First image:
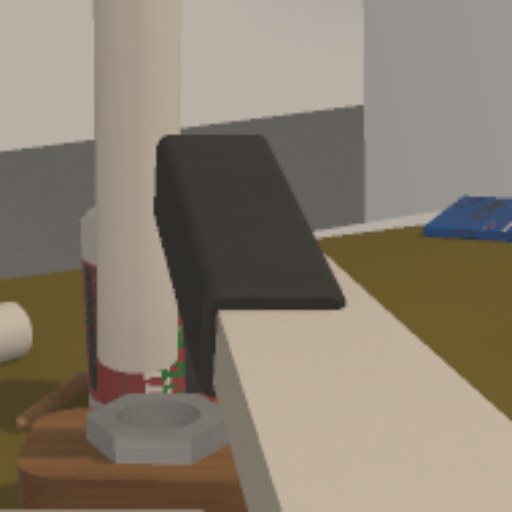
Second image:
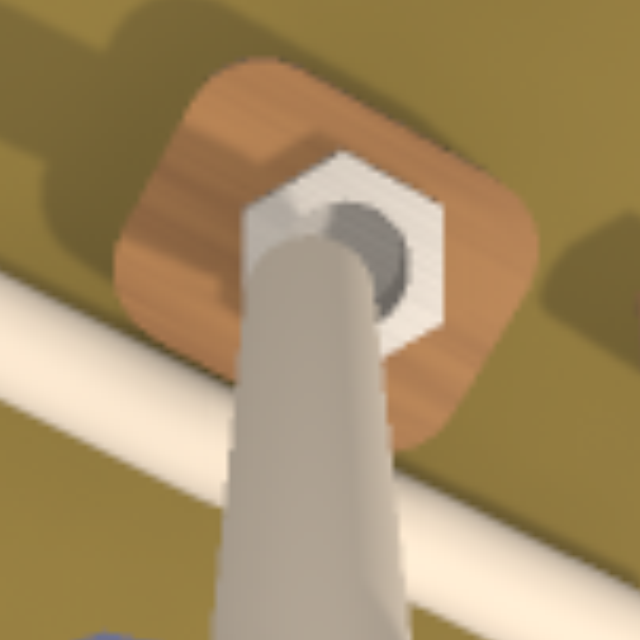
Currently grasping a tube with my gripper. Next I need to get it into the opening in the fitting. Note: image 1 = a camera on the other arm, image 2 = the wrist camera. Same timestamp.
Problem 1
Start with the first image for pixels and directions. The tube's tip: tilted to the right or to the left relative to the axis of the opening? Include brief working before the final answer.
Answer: Tip at (137, 355)
50 mm back along its center line: (137, 124)
If it were straight, that would be at (127, 115)
The difference has a component of 10.0 px to the right
At about 5.09 px/mm, that's 10.0 / 5.09 = 2.0 mm
Its rear end leans asin(2.0 / 50) = 2° that way, so its tip points to the left
=> Left
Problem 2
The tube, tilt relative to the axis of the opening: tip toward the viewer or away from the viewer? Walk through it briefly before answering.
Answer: If it were straight, the tube would be seen about 72° from end-on
It's seen about 64° from end-on
Its rear end leans 72 - 64 = 8° toward the viewer, so its tip points away from the viewer
=> Away
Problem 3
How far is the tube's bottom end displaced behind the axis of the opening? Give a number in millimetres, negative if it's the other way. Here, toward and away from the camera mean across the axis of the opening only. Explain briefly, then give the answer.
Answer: Tip at (137, 355), opening at (158, 414)
Gap along the axis ≈ 14.4 mm
Pushed straight in, it lands at (140, 421)
Its miss has a component of 6.2 px toward the viewer
Scale that way ≈ 1.65 px/mm
Offset = 6.2 / 1.65 = 3.8 mm
=> -3.8
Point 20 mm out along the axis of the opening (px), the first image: (154, 323)
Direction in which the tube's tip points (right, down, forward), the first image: [0.04, 0.93, 0.36]
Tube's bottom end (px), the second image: (309, 298)
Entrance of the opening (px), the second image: (343, 268)
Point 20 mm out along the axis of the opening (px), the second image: (350, 289)
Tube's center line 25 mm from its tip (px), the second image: (309, 362)
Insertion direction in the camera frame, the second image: [0.06, -0.26, 0.96]
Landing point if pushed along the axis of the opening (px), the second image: (306, 282)
